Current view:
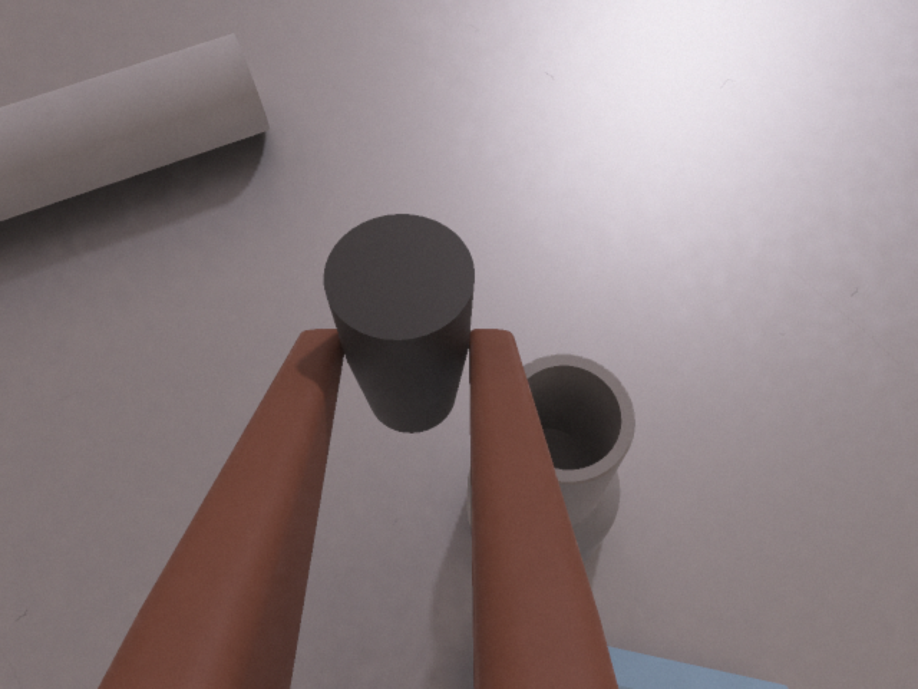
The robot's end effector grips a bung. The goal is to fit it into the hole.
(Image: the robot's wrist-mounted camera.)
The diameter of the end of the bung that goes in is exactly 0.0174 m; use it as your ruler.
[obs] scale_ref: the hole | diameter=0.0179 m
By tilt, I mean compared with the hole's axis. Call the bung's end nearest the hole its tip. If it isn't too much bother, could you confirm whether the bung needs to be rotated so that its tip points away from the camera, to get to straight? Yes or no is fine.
Yes
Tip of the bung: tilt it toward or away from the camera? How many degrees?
Away, 5°
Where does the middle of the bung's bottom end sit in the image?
(412,392)
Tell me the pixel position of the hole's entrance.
(566,416)
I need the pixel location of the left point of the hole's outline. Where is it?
(511,412)
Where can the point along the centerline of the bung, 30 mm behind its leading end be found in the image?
(400,286)
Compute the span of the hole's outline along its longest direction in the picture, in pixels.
111 px
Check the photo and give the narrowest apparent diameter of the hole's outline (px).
103 px
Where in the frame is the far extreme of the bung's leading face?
(417,354)
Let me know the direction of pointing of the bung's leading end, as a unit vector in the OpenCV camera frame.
[0.00, 0.49, 0.87]
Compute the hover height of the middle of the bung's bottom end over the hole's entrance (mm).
7 mm
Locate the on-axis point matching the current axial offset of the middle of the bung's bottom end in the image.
(570,401)
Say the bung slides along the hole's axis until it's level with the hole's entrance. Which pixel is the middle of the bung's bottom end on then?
(414,407)
